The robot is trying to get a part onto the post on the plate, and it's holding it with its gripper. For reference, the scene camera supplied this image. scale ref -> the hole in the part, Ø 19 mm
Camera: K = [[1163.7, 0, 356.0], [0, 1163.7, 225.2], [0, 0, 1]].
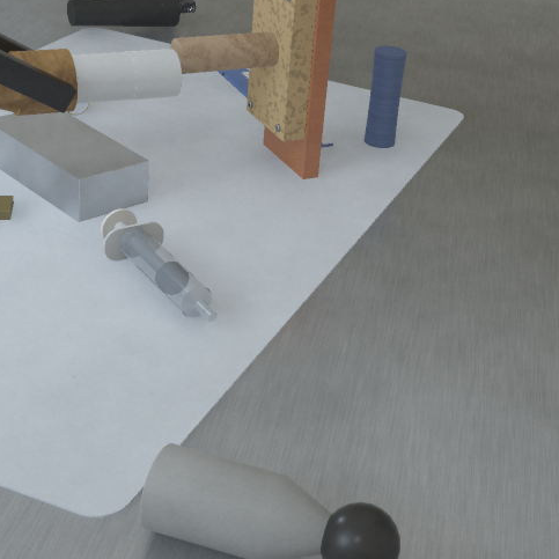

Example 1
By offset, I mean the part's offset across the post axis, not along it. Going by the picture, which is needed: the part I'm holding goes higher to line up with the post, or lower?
higher
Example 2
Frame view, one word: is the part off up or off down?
down
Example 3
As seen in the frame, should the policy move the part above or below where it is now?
Above
